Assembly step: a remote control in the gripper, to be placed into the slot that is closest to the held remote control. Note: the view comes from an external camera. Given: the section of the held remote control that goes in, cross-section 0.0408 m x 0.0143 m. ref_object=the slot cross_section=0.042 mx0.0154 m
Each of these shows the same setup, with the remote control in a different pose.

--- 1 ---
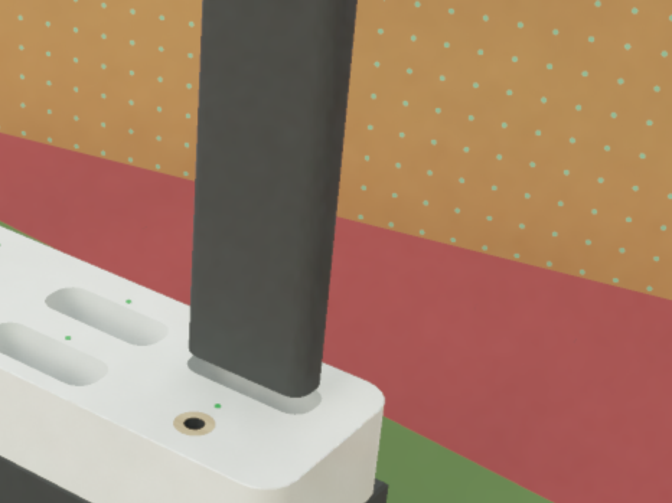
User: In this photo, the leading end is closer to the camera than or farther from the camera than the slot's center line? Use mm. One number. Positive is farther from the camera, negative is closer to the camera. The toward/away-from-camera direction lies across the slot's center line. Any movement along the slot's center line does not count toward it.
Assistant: 0
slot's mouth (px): (253, 380)
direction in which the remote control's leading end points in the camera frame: [-0.07, 0.85, 0.53]

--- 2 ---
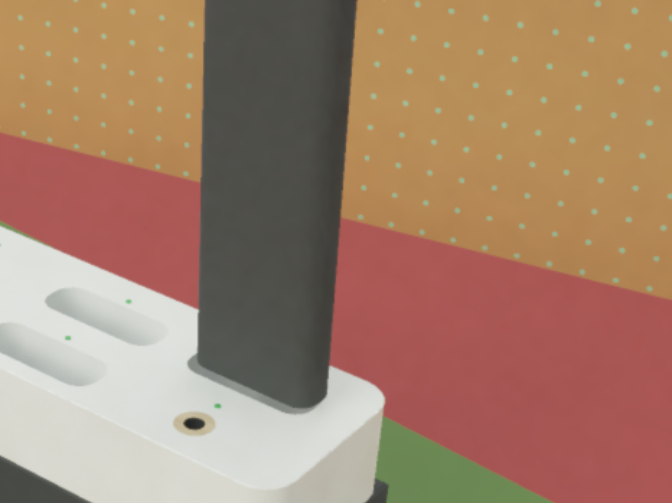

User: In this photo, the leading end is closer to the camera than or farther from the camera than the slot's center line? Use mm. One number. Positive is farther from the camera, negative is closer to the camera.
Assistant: -1
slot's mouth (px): (253, 380)
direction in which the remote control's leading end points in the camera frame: [-0.05, 0.85, 0.52]

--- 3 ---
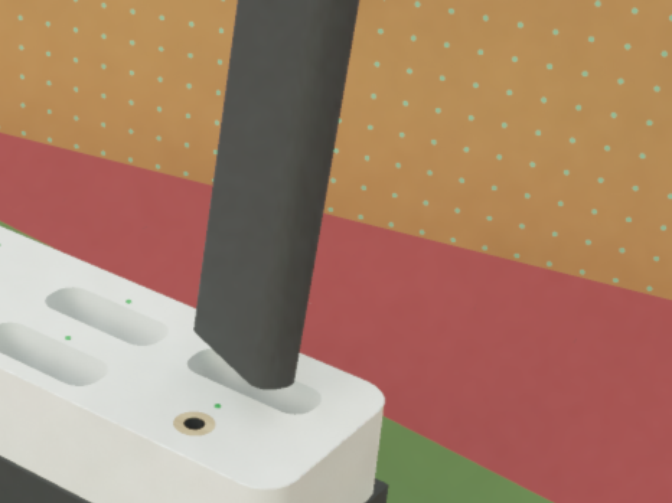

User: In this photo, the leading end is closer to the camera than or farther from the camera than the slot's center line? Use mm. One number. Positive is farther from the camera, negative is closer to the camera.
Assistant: -2
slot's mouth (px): (253, 380)
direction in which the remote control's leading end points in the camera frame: [-0.15, 0.89, 0.44]
